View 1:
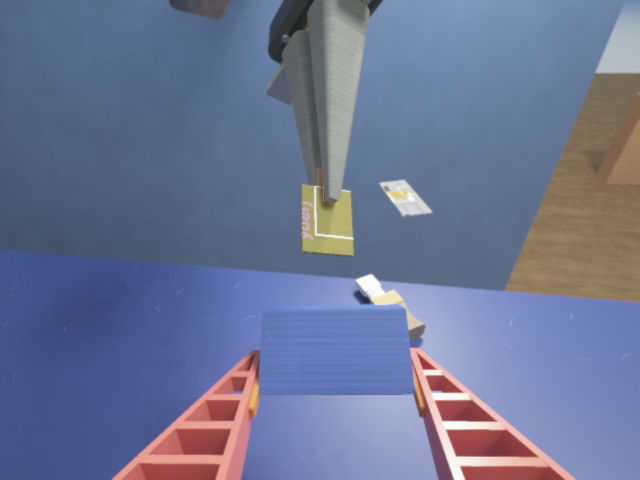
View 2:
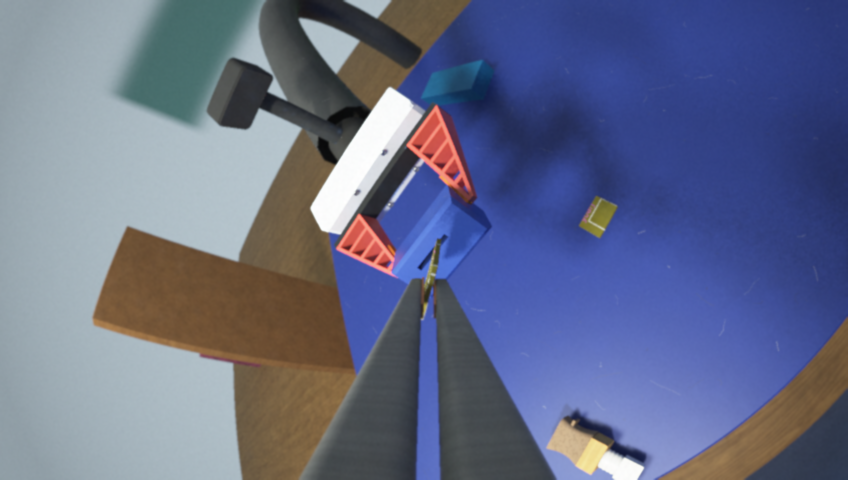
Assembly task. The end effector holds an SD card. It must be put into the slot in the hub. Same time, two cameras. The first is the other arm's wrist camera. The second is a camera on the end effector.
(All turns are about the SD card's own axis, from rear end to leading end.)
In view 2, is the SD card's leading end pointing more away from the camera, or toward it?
Away
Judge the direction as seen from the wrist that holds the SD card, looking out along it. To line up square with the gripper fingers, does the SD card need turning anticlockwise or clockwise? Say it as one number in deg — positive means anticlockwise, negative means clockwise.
+13
